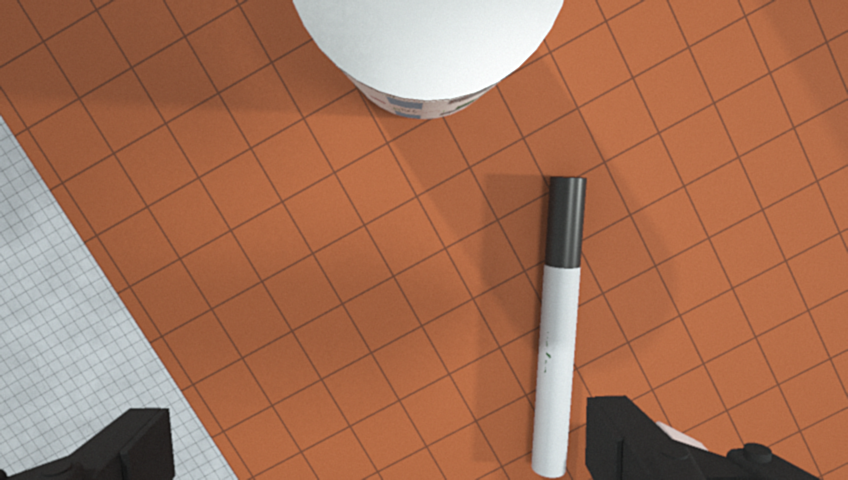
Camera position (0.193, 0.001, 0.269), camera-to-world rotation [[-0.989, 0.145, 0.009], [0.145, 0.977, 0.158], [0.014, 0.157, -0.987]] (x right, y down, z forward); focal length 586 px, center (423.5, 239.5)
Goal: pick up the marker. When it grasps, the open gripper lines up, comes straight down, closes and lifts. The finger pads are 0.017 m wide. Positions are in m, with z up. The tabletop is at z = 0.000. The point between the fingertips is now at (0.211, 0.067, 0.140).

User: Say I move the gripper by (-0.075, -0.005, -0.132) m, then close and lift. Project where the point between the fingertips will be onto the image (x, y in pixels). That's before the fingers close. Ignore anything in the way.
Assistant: (557, 260)

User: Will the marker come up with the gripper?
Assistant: Yes.
